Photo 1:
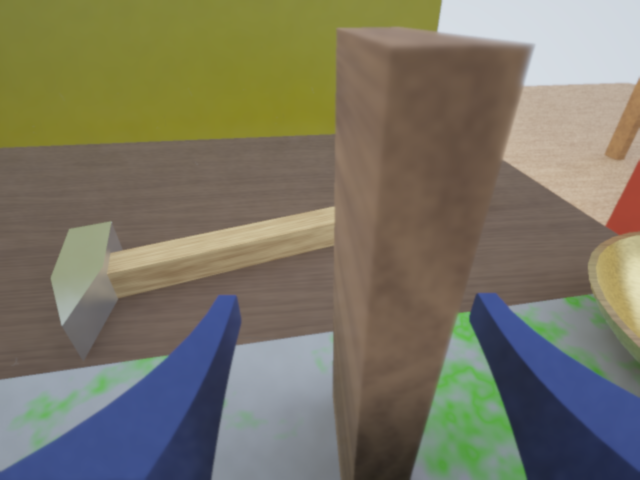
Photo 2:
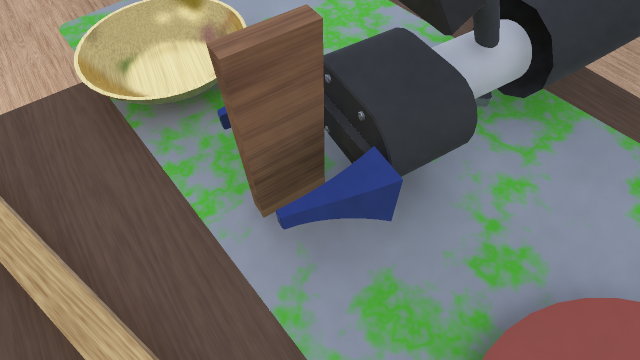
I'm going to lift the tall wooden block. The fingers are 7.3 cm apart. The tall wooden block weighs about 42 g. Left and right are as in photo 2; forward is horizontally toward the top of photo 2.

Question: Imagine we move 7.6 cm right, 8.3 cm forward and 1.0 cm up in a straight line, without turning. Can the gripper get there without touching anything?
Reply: Yes.
